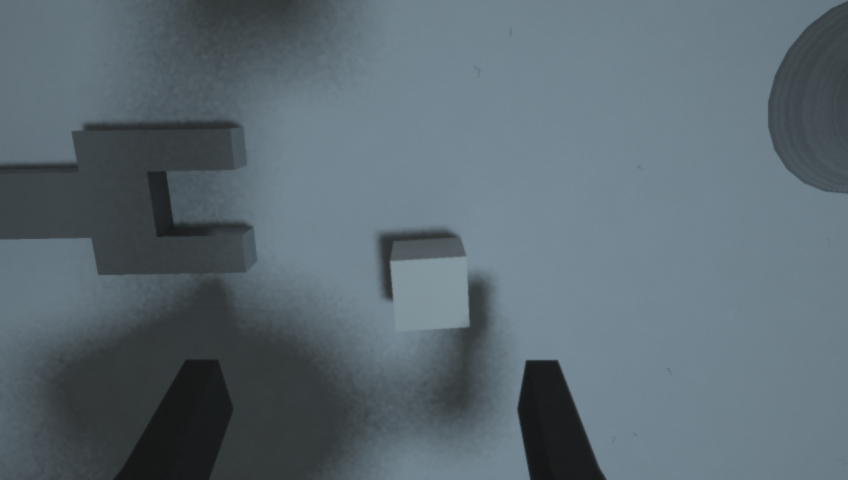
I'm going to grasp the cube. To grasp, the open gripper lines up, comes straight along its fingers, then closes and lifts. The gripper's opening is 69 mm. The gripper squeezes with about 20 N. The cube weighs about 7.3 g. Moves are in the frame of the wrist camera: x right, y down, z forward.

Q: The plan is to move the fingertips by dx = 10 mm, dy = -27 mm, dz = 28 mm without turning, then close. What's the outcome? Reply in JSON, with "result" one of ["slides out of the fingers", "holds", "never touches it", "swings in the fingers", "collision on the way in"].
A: {"result": "holds"}
